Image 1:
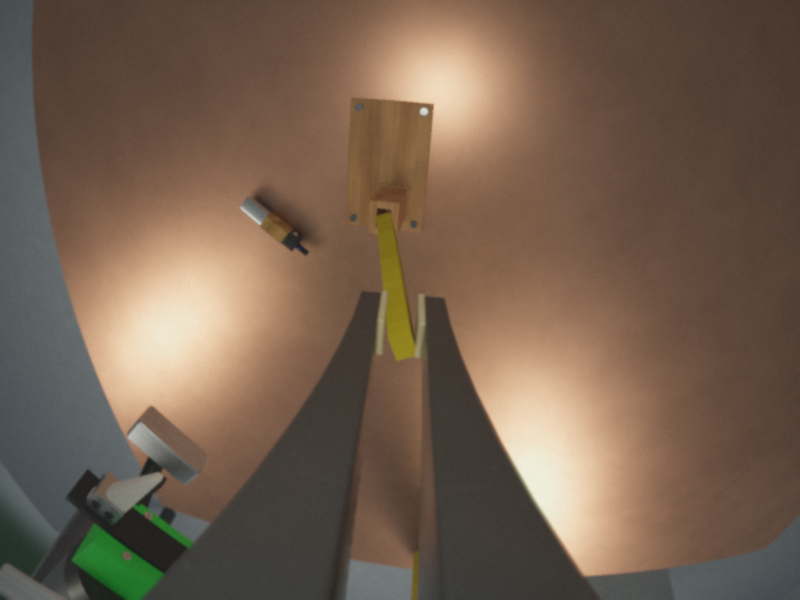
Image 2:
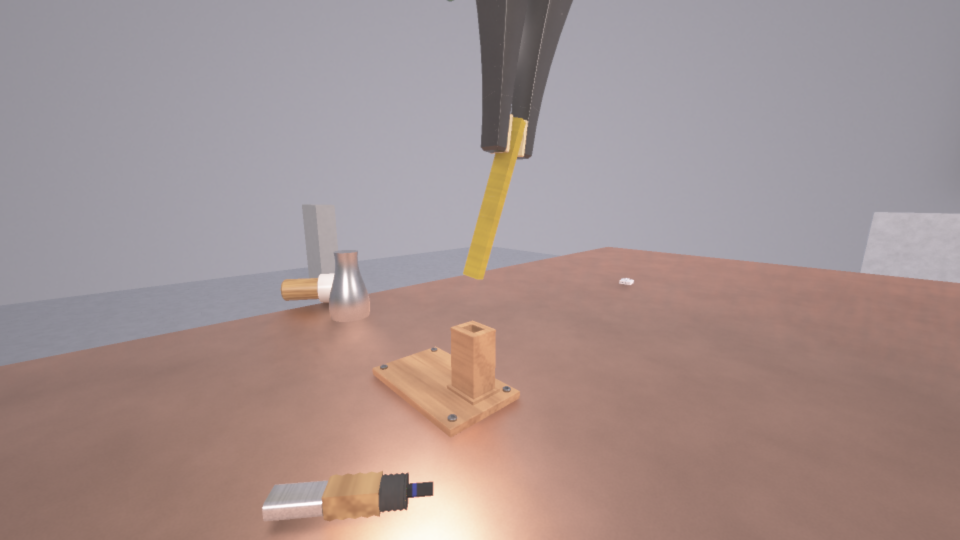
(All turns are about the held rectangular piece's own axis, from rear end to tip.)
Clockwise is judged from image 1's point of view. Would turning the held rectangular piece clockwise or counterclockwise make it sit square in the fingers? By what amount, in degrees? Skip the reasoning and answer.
Clockwise, 18.4°
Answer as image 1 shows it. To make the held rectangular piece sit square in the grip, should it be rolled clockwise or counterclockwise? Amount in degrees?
Clockwise, 18.4°
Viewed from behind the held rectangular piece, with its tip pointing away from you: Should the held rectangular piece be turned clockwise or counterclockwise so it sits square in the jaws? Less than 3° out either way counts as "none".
Clockwise
